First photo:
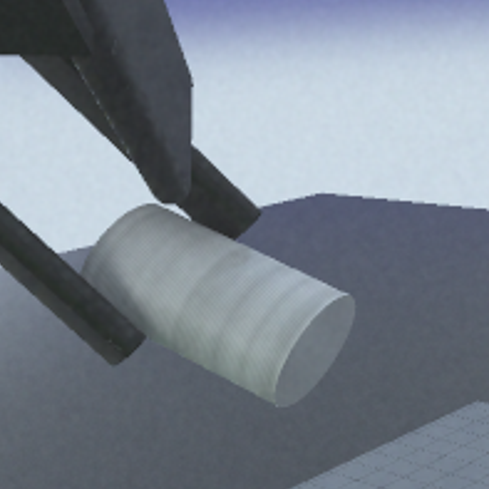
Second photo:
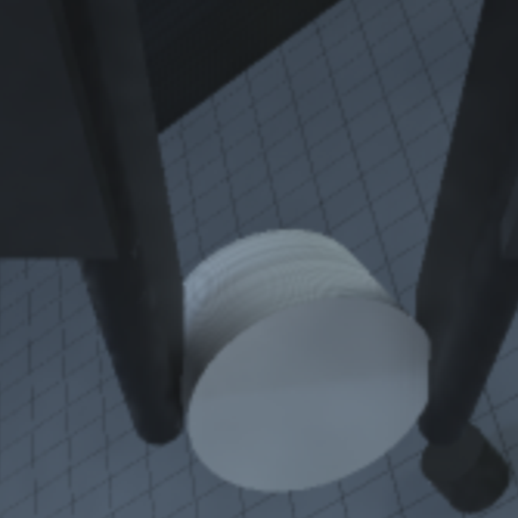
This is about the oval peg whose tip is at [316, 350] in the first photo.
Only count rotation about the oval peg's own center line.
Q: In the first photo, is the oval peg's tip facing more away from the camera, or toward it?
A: toward

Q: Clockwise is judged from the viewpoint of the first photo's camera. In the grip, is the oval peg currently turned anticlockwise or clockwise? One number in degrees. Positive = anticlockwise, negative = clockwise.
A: -22

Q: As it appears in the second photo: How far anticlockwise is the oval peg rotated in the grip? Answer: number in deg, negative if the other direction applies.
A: 22

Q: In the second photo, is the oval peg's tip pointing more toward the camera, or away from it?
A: away
